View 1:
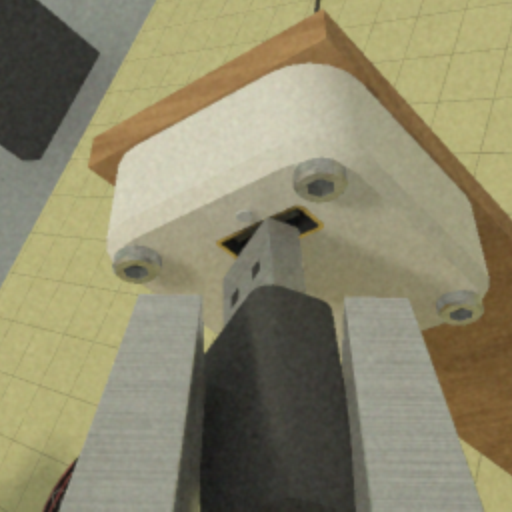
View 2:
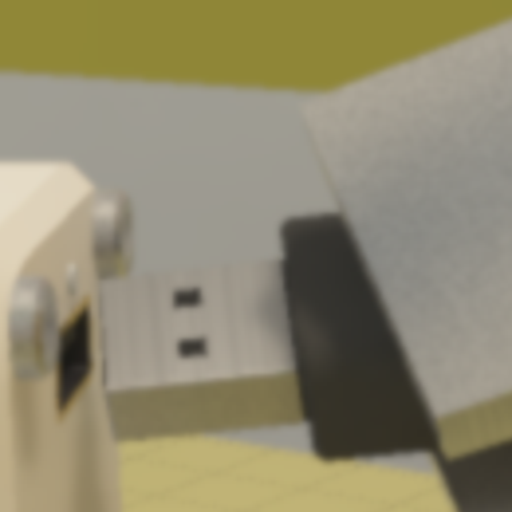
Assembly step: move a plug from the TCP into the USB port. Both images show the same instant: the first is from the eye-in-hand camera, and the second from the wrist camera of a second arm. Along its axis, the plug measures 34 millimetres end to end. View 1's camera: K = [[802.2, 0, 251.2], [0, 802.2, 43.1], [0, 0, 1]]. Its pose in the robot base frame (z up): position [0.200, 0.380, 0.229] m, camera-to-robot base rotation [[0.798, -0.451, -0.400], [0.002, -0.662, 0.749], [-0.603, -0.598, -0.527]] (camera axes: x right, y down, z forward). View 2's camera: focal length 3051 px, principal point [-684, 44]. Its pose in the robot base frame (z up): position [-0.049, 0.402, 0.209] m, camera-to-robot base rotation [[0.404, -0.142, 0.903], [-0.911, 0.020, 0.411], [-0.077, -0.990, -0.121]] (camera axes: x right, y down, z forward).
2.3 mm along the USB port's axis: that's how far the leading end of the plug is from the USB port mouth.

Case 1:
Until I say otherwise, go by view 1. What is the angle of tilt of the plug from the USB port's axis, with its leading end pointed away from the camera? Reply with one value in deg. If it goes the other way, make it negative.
9.5
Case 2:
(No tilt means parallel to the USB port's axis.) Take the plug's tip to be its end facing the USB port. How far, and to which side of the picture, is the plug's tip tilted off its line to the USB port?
2.8° to the left
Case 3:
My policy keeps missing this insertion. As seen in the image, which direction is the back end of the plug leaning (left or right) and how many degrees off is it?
Right, 2.8 degrees
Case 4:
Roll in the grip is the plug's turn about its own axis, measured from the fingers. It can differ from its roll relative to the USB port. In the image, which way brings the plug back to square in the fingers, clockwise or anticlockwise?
anticlockwise
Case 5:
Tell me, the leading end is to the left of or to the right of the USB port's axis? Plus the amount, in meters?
0.0013 m left
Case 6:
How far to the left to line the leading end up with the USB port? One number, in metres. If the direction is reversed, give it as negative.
-0.0013
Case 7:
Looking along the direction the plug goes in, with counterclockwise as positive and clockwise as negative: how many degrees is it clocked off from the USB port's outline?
24.9°
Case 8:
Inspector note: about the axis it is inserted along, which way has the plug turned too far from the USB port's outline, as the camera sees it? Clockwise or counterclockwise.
counterclockwise
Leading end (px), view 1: [259, 253]
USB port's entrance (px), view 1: [269, 234]
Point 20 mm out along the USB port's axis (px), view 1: [272, 391]
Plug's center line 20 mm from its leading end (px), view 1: [269, 398]
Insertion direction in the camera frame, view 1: [0.00, -0.66, 0.75]
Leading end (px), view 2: [105, 360]
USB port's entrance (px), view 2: [73, 357]
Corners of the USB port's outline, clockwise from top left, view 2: [88, 301], [91, 370], [58, 416], [54, 342]
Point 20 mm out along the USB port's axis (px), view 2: [393, 364]
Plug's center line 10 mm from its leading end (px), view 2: [263, 342]
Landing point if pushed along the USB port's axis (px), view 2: [69, 359]
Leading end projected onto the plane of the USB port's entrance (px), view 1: [259, 237]
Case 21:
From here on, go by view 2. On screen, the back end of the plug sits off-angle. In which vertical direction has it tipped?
Up
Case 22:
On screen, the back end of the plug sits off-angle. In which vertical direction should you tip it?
Down
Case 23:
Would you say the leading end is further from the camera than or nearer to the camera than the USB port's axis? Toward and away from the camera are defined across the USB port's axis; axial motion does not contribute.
Nearer
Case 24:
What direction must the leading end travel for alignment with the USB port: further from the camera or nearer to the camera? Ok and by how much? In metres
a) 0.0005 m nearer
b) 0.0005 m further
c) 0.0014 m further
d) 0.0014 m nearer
c
